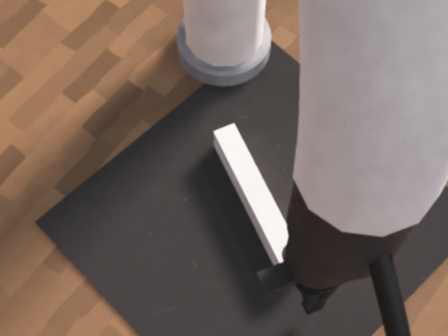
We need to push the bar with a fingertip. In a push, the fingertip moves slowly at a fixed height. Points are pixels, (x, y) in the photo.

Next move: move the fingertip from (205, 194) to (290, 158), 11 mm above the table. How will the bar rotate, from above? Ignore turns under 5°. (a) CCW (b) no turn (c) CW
c
